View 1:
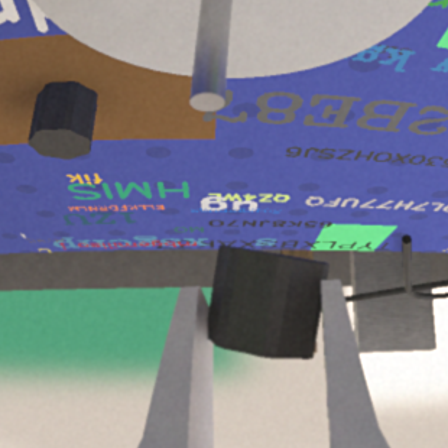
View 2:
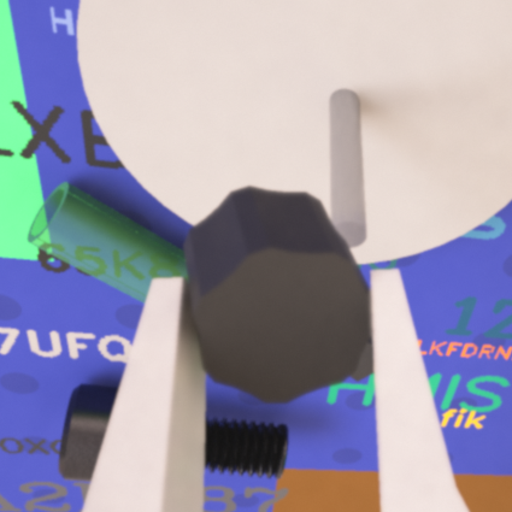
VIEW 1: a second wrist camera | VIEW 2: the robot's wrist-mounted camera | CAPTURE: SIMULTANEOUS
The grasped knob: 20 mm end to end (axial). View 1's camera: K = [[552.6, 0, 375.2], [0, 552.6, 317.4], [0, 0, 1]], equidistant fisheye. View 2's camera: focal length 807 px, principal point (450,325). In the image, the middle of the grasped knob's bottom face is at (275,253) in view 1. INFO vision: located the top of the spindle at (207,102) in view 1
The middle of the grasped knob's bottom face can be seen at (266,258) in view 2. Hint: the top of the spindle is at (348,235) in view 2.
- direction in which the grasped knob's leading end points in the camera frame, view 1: [0.18, -0.98, -0.10]
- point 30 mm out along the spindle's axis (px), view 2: (353,358)

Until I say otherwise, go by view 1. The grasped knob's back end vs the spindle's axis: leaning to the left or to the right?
left

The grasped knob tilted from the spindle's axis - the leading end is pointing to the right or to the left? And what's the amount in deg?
right, 10 degrees
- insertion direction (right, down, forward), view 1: [-0.06, -0.99, 0.16]
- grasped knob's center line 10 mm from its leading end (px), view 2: (277,291)
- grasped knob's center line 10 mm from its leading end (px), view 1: (267,300)
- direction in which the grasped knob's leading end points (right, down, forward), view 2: [-0.32, -0.52, 0.79]

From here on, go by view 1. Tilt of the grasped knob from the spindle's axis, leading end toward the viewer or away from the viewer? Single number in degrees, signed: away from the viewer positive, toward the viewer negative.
-18

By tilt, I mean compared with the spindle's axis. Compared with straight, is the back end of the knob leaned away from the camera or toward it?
Away from the camera

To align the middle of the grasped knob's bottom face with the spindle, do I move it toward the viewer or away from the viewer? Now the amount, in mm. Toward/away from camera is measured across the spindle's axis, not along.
toward, 18.1 mm
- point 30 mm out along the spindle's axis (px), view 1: (200,248)
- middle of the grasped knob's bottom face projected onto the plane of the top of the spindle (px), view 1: (274,144)
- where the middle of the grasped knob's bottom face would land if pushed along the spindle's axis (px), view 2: (273,152)
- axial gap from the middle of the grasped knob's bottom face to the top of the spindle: 25.9 mm

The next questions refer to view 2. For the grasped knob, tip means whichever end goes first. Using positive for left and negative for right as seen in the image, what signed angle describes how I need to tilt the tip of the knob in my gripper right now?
-11°

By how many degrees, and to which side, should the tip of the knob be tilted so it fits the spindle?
11° to the right
